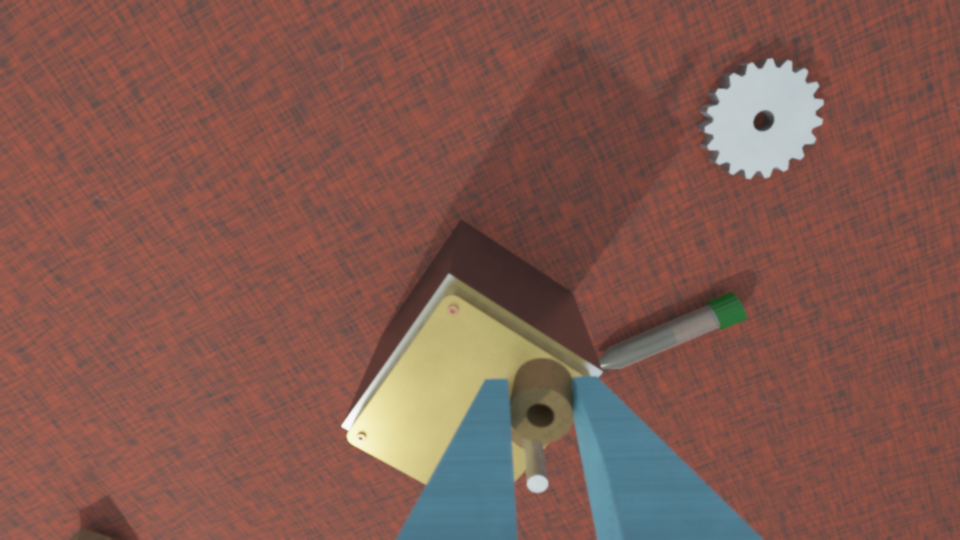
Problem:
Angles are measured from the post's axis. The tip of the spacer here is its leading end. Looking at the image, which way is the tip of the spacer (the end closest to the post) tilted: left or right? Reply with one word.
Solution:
right
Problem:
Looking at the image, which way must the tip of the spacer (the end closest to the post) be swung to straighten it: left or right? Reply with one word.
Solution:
left
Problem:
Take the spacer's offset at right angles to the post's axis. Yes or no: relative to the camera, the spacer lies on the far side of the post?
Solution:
No
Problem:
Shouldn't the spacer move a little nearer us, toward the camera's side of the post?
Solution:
No
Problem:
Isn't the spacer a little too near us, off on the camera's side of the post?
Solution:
Yes
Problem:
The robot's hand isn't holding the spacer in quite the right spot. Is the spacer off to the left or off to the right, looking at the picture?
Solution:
It's off to the right.
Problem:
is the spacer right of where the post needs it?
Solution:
yes
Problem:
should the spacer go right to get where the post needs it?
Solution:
no
